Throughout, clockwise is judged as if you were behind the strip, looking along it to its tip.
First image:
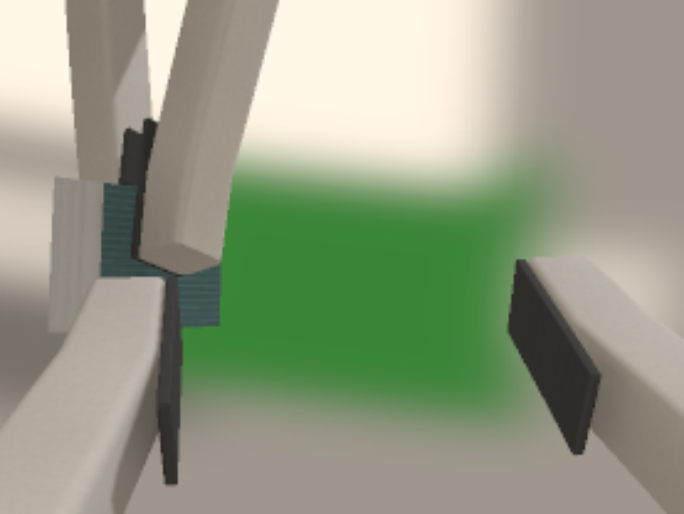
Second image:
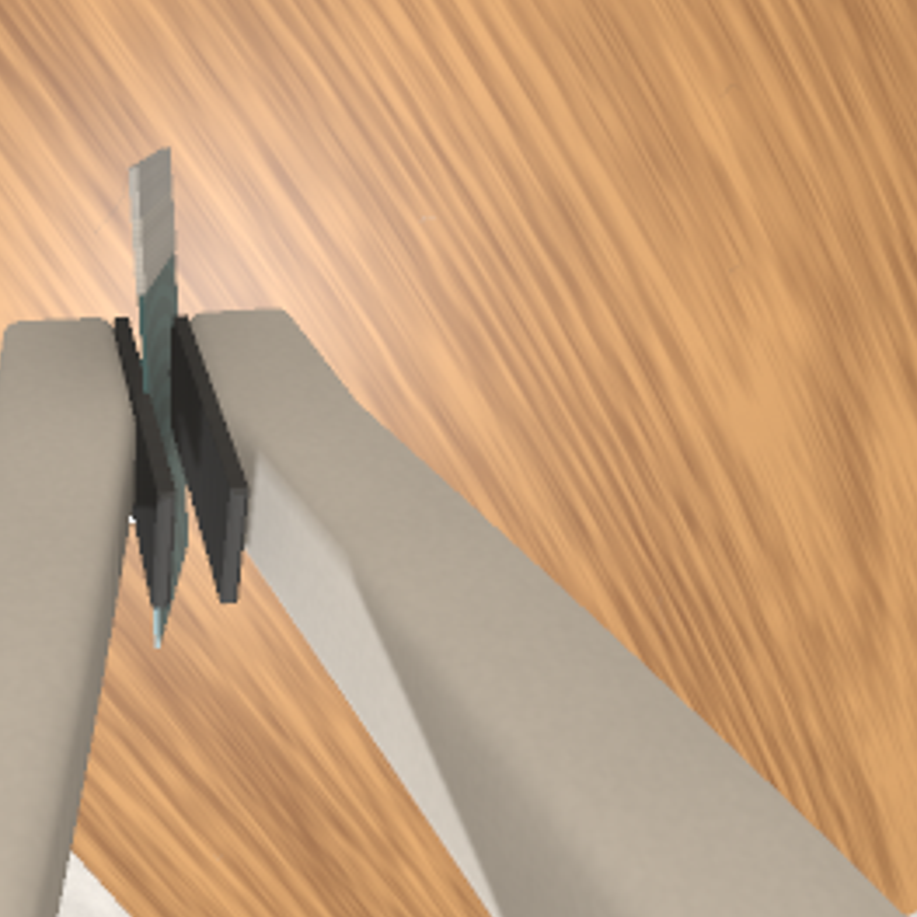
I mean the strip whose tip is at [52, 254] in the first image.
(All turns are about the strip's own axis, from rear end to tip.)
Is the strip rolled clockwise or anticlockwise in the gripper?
anticlockwise
